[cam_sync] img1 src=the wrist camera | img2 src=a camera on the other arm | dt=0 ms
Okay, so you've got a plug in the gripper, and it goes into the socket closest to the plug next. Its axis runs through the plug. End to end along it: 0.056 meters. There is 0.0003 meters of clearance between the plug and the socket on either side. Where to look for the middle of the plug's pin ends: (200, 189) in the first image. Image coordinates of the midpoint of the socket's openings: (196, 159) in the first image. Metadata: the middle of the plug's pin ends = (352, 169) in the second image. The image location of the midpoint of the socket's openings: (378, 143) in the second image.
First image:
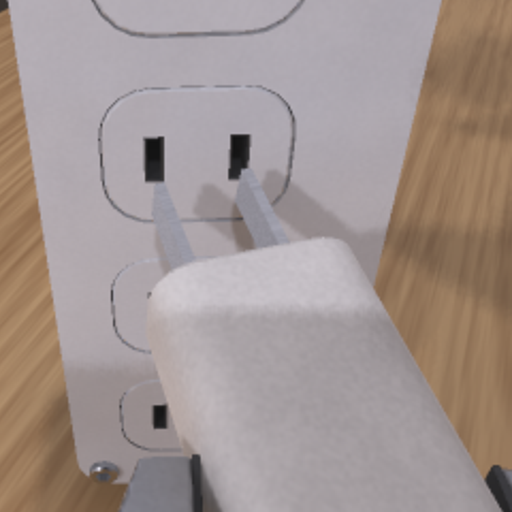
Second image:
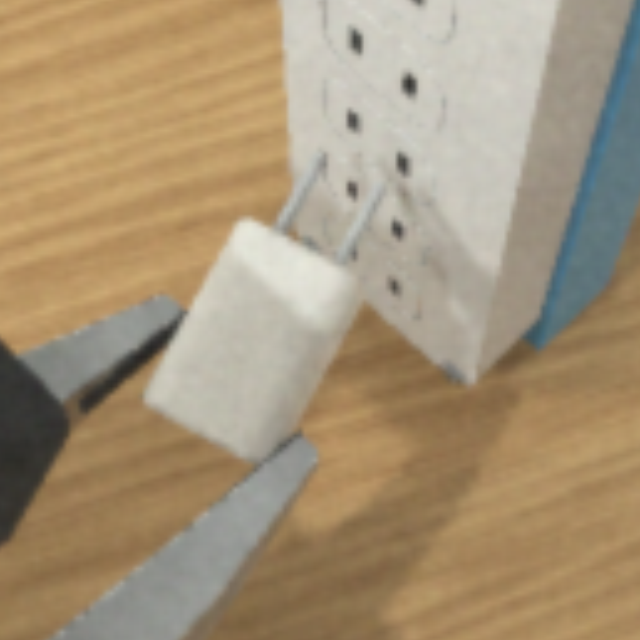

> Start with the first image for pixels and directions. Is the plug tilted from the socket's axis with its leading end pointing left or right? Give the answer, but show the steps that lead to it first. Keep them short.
Leading end at (200, 189)
30 mm back along its center line: (280, 373)
If it were straight, that would be at (221, 342)
The difference has a component of 57.2 px right
At about 9.02 px/mm, that's 57.2 / 9.02 = 6.3 mm
Its rear end leans asin(6.3 / 30) = 12° that way, so its leading end points left
=> left
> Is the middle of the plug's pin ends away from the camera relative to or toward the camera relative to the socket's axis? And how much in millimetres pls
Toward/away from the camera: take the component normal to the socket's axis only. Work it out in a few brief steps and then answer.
The first image: leading end at (200, 189), socket at (196, 159)
The second image: leading end at (352, 169), socket at (378, 143)
Let g be the gap along the axis, d the offset away from the first image's camera, and s the offset to the right in the first image
s ≈ -0.1 mm
In the first image it looks 4.3 mm out along the axis: 0.51 g + 0.86 d = 4.3
In the second image it looks 6.8 mm out along the axis: 0.94 g + 0.31 d - 0.15 s = 6.8
Solving: g = 6.9 mm, d = 0.9 mm
=> away, 0.9 mm
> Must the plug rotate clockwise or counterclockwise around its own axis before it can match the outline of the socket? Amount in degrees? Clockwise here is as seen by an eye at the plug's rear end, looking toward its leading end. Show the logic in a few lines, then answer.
Across its leading end, its midline runs from (152, 198) to (246, 181)
Matched to the socket, that would run from (152, 199) to (247, 180)
So it's rolled about 2° clockwise
=> counterclockwise, 2°
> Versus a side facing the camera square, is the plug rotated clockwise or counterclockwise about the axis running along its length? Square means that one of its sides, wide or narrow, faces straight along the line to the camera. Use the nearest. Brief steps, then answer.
Across its leading end, its midline runs from (152, 198) to (246, 181)
Square to the camera, that would run from (154, 210) to (246, 169)
So it's rolled about 22° clockwise
=> clockwise
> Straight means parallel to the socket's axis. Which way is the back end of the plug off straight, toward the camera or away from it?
Away from the camera, by 17°.
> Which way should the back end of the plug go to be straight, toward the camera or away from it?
Toward the camera, by 17°.
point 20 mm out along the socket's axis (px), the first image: (207, 239)
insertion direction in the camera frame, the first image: [-0.01, -0.62, 0.78]
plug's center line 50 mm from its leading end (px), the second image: (221, 406)
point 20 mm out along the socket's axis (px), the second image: (302, 212)
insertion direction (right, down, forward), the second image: [0.70, -0.65, 0.28]
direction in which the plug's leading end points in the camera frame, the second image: [0.48, -0.87, 0.11]
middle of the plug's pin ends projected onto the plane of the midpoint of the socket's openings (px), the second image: (378, 145)
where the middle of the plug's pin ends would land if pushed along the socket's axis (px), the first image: (196, 164)
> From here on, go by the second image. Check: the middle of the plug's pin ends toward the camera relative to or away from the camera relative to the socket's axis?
away
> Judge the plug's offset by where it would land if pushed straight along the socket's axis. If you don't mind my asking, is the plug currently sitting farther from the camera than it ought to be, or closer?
farther
